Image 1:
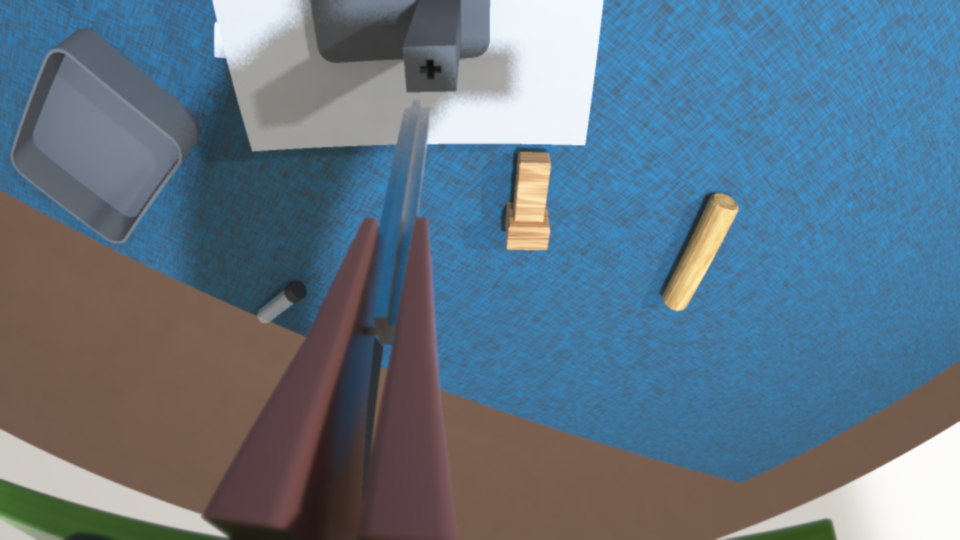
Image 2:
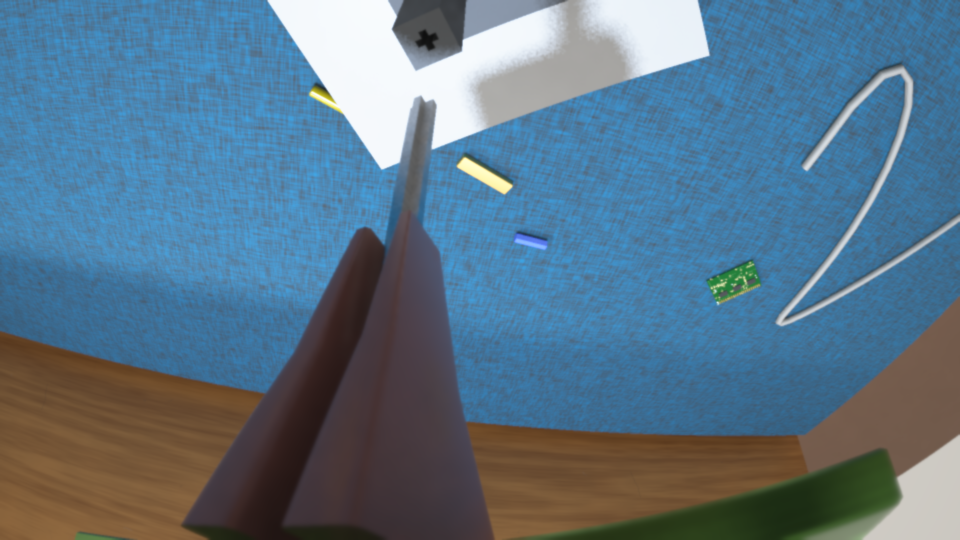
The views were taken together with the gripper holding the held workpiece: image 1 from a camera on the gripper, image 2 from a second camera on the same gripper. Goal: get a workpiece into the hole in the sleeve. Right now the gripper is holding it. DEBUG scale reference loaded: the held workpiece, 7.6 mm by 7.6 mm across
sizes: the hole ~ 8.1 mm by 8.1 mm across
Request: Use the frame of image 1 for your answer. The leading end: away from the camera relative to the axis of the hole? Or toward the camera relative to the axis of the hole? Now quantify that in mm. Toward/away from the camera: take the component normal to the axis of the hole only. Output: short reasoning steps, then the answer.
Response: Image 1: leading end at [417, 111], hole at [430, 69]
Image 2: leading end at [423, 106], hole at [426, 40]
Let g be the gap along the axis, d the offset away from image 1's camera, and s the offset to the right in image 1
s ≈ -1.3 mm
In image 1 it looks 12.8 mm out along the axis: 0.42 g + 0.91 d + 0.01 s = 12.8
In image 2 it looks 19.1 mm out along the axis: 0.38 g - 0.83 d + 0.4 s = 19.1
Solving: g = 41.0 mm, d = -4.9 mm
=> 4.9 mm toward

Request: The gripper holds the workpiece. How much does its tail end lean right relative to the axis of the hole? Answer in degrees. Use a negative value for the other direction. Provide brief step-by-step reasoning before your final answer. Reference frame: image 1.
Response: Leading end at [417, 111]
50 mm back along its center line: [399, 218]
If it were straight, that would be at [397, 224]
The difference has a component of 1.7 px right
At about 4.59 px/mm, that's 1.7 / 4.59 = 0.4 mm
Its tail end leans asin(0.4 / 50) = 0° that way
=> 0

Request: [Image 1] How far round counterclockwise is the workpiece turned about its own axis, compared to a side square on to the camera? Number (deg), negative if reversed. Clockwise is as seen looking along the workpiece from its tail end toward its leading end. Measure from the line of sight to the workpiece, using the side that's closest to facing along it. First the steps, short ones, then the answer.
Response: Across its leading end, its midline runs from [404, 111] to [430, 111]
Square to the camera, that would run from [405, 109] to [430, 113]
So it's rolled about 13° counterclockwise
=> 13

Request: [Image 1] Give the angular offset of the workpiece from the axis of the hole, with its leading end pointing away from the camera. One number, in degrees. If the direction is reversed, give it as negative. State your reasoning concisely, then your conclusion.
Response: Leading end at [417, 111]
50 mm back along its center line: [399, 218]
If it were straight, that would be at [397, 224]
The difference has a component of 6.2 px toward the camera
At about 3.43 px/mm, that's 6.2 / 3.43 = 1.8 mm
Its tail end leans asin(1.8 / 50) = 2° that way, so its leading end points away from the camera
=> 2
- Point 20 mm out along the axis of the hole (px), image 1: [425, 94]
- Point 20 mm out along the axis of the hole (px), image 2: [421, 62]
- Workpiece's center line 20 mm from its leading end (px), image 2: [417, 145]
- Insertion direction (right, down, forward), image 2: [0.00, -0.72, 0.69]
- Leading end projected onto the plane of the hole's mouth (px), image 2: [433, 52]
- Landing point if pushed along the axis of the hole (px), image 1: [429, 56]
